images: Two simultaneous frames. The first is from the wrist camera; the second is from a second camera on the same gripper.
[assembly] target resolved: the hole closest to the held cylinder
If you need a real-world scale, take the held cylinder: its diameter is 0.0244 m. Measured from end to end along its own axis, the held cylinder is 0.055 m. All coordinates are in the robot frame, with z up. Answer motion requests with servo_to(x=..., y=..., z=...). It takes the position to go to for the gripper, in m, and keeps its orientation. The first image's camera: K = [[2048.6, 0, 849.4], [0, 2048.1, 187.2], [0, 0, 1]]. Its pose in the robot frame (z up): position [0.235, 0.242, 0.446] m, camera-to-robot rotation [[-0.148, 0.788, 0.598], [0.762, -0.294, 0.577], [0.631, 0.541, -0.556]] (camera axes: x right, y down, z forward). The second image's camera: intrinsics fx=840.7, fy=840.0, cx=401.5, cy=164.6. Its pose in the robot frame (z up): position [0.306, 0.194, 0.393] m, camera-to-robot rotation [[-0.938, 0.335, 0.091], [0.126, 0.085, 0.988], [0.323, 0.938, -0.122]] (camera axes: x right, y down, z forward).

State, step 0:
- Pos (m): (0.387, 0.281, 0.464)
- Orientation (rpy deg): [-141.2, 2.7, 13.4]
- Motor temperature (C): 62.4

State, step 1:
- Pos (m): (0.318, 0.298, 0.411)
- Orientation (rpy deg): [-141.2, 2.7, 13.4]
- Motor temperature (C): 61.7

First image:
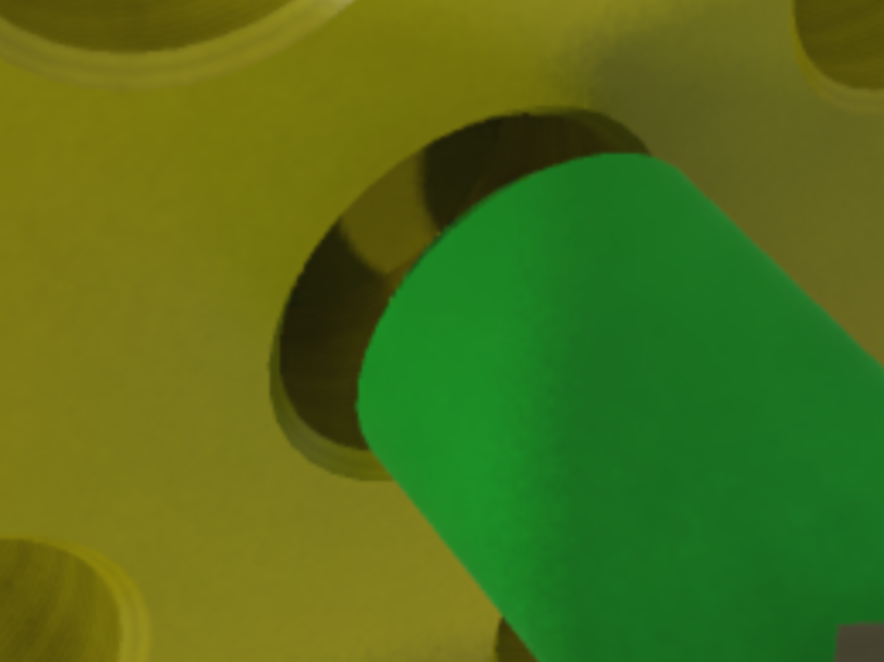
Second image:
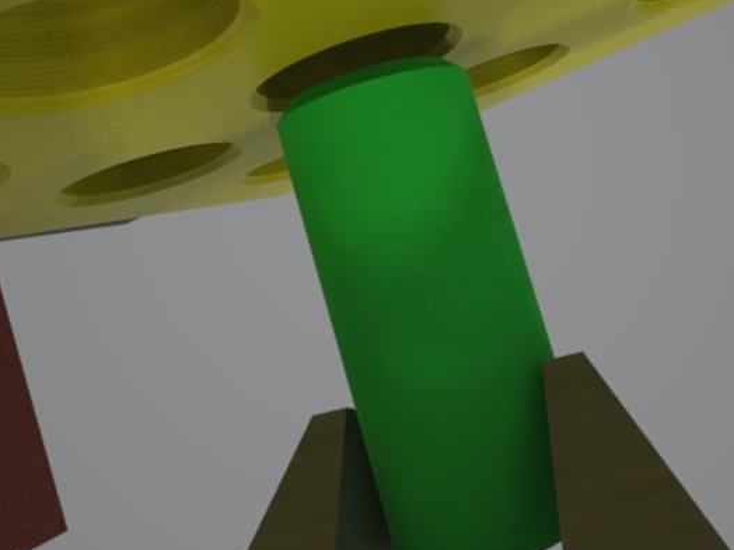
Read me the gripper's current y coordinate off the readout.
0.298
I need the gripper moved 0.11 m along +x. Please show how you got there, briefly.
Now at (0.318, 0.298, 0.411)
Move by (0.110, 0.000, 0.000)
x: 0.318 + 0.110 = 0.428
y: 0.298 + 0.000 = 0.298
z: 0.411 + 0.000 = 0.411
Answer: servo_to(x=0.428, y=0.298, z=0.411)
